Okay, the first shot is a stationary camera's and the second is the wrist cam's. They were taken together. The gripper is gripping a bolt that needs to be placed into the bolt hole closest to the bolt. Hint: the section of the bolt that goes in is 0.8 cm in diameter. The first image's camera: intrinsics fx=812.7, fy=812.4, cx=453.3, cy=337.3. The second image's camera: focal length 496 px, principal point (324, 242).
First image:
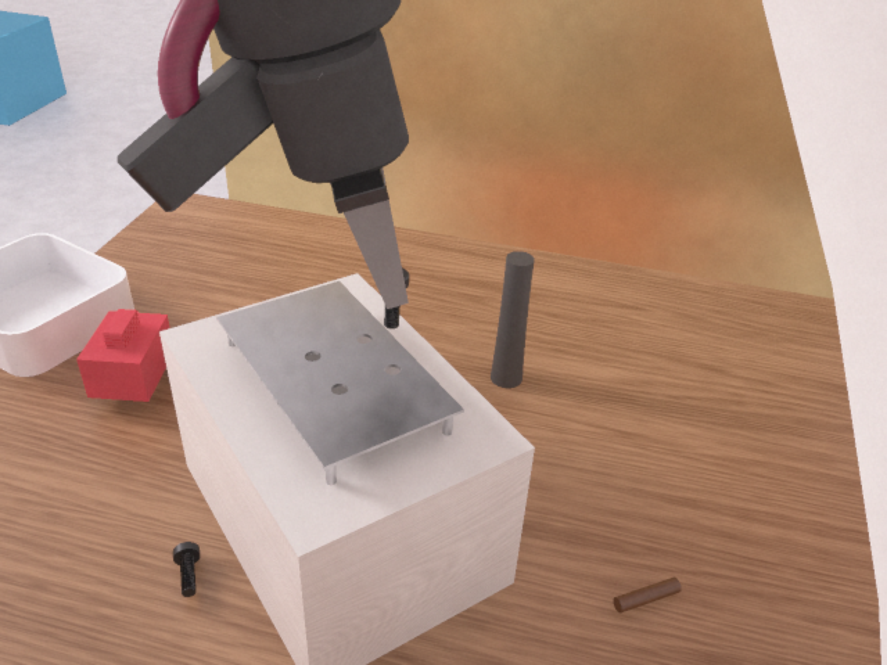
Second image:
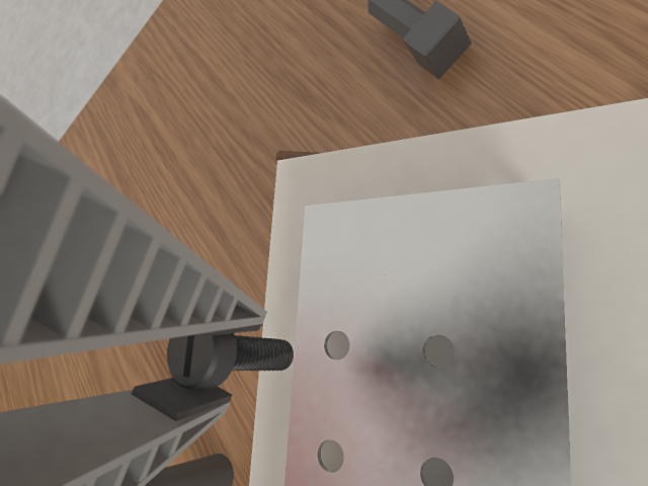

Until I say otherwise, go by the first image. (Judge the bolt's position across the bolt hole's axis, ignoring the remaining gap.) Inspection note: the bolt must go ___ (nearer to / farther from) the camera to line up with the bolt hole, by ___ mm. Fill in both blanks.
Nearer to, 3.7 mm

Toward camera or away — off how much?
3.7 mm away from the camera.

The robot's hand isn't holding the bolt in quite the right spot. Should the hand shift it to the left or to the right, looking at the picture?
It should shift it to the right.
